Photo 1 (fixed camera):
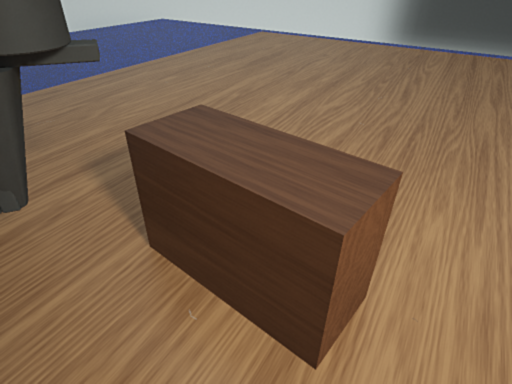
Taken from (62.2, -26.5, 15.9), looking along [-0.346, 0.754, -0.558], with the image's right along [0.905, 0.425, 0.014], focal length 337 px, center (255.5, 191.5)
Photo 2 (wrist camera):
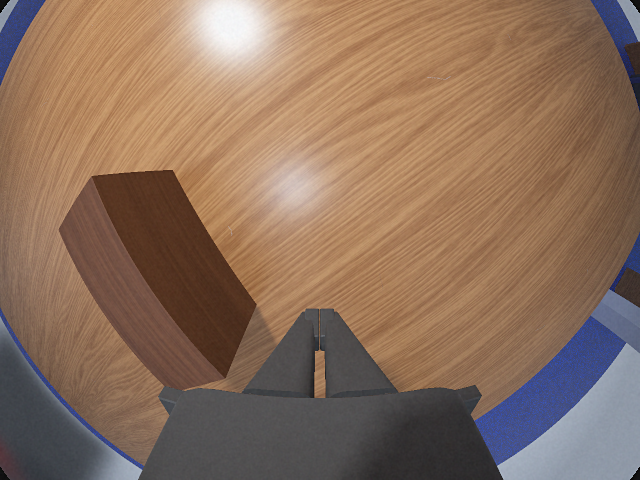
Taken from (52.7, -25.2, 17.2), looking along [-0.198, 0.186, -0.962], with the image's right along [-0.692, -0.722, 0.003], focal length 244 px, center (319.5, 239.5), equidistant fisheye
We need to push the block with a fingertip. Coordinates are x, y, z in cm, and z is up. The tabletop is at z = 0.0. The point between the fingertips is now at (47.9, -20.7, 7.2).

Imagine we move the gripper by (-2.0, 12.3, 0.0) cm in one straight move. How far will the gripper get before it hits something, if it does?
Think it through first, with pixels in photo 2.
Path of the gripper's tip: (319, 315) to (220, 414)
Height above the table: 7.2 cm to 7.2 cm
Nothing is in the way.
Answer: All the way
